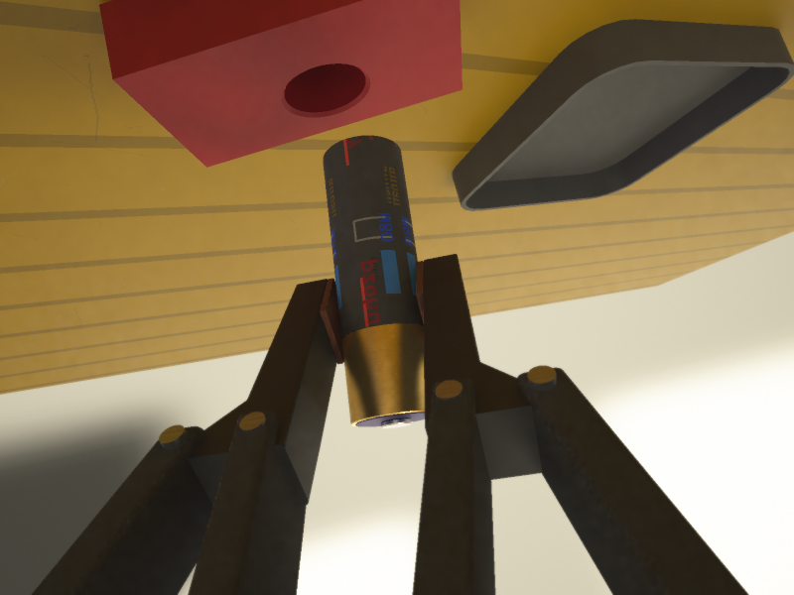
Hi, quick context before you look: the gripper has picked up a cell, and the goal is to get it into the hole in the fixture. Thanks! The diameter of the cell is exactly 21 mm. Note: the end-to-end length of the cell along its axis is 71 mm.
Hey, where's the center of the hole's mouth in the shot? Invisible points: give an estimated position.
(326, 92)
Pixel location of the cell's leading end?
(362, 156)
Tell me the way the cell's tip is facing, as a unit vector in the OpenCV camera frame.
[-0.13, -0.95, 0.30]
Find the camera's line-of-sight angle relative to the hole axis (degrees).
58
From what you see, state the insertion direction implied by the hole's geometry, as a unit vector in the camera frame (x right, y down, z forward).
[-0.25, -0.95, 0.21]
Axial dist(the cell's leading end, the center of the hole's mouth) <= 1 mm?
no
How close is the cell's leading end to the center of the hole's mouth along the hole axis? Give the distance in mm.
24 mm
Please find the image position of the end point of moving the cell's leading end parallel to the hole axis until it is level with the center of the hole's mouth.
(341, 78)
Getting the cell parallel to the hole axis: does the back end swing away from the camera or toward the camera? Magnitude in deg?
6 degrees away
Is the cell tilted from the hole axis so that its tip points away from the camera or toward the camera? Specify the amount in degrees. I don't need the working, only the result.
6 degrees away
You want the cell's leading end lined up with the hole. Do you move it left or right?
left
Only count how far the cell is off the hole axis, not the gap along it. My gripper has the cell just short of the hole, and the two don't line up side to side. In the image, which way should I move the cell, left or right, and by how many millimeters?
Left, 5 mm
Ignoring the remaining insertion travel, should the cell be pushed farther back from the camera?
Yes.
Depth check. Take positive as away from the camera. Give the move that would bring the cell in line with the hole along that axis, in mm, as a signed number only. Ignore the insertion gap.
+5
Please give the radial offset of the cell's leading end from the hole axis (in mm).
7
